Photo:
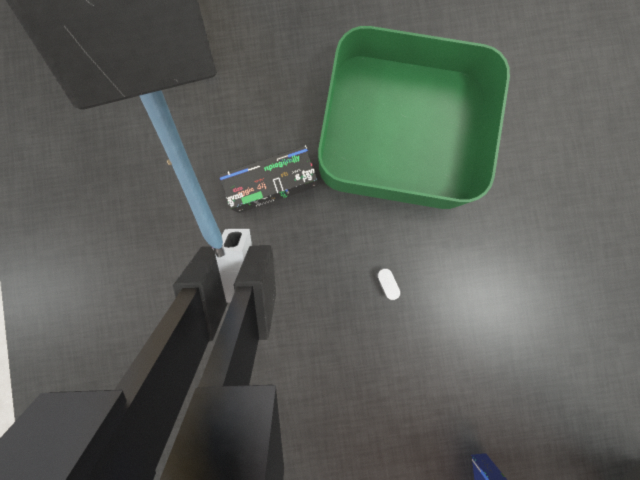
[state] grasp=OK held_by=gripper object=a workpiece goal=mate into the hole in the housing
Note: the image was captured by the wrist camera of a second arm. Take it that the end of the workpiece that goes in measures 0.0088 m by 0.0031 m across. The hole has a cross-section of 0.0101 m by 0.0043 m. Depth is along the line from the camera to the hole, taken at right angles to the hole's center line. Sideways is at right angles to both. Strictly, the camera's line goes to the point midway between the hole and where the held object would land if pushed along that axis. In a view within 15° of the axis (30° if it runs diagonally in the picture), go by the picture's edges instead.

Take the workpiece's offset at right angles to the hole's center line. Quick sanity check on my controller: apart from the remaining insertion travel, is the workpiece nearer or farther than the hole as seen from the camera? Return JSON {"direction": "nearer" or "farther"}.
{"direction": "nearer"}
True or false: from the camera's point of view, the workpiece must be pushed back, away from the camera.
True
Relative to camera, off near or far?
Near
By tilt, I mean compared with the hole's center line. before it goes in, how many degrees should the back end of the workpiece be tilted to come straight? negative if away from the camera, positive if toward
-15°
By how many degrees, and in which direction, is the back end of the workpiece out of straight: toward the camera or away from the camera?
15°, toward the camera
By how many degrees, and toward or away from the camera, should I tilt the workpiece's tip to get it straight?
15 degrees, toward the camera.
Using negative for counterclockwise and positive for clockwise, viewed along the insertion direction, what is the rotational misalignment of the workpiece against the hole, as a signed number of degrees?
-31°
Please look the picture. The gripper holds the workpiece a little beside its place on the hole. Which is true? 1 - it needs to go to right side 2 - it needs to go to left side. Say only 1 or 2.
1
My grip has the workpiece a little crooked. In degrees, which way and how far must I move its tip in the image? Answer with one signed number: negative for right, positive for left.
7°
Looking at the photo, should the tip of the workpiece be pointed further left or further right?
It should be pointed further left.
